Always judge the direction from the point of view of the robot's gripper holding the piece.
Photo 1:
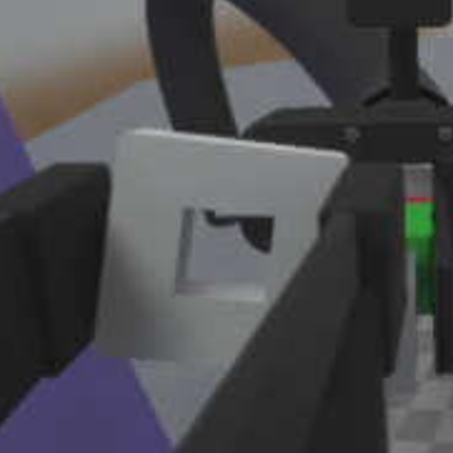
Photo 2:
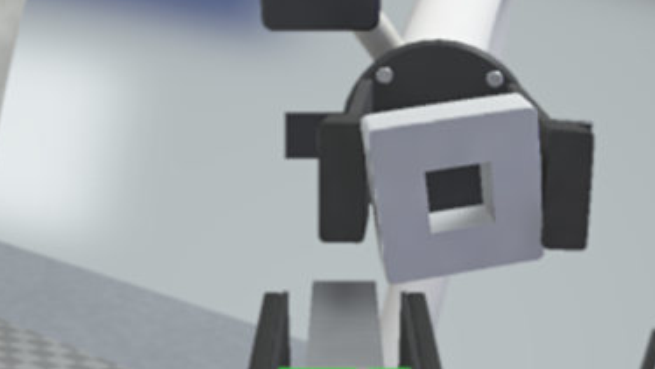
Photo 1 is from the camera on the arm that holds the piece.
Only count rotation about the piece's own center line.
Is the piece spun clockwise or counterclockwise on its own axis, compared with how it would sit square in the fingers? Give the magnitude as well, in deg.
8° clockwise
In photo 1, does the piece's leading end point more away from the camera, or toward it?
away
